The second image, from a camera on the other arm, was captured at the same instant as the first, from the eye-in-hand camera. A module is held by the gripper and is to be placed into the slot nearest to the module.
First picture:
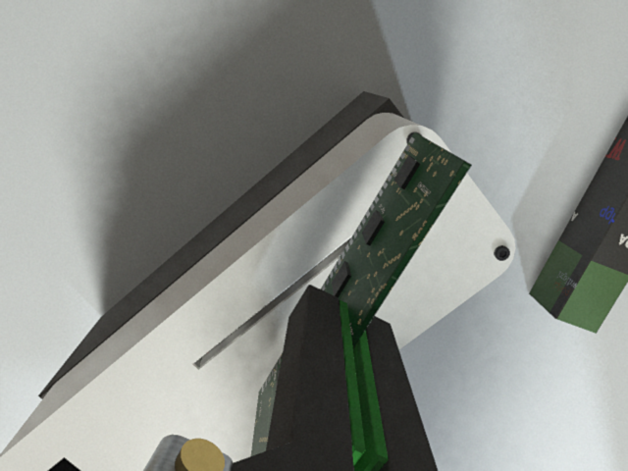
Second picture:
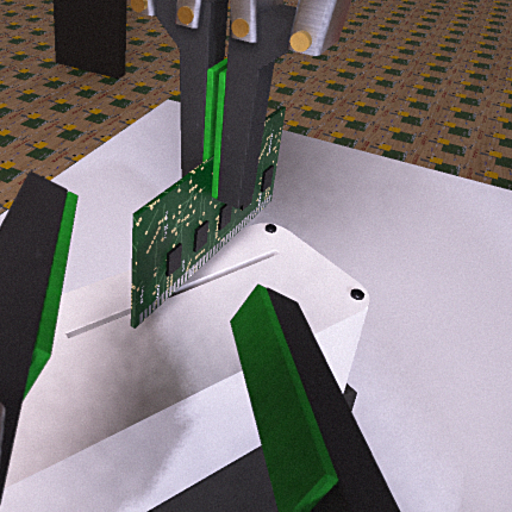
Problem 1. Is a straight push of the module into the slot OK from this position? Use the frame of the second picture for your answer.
Not yet. Roll the module 21° clockwise, as seen from its back end. Move the module 7.9 mm left and 6.3 mm closer to the camera. Then slide it straight in.
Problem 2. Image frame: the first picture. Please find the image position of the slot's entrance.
(301, 281)
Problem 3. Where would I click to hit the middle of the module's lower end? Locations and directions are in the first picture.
(332, 273)
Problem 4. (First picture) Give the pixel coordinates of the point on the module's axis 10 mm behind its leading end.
(335, 289)
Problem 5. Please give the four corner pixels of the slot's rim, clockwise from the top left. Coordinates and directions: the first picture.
(197, 361), (412, 189), (416, 194), (202, 365)
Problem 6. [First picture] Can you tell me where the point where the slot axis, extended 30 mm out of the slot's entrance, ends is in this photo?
(303, 334)
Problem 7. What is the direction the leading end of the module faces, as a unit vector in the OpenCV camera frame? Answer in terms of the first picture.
[-0.03, -0.32, 0.95]
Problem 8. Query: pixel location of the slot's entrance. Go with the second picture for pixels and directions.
(182, 289)
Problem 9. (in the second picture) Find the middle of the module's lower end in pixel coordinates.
(210, 255)
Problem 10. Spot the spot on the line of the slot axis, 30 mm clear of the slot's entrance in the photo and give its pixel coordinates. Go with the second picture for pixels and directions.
(188, 211)
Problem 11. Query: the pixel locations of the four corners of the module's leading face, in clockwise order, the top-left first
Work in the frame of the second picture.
(134, 322), (264, 202), (268, 203), (139, 325)
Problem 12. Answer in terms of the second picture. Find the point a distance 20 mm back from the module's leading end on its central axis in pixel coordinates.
(215, 203)
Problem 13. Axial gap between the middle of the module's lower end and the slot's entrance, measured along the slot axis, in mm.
9.9 mm
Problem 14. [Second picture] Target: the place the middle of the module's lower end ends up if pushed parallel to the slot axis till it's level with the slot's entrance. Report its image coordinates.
(208, 279)
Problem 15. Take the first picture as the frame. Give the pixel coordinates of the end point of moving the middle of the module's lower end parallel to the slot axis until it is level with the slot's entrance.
(330, 259)
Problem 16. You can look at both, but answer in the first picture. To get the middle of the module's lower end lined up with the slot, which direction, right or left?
left
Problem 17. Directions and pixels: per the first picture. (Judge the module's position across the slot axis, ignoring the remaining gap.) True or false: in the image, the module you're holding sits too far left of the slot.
False
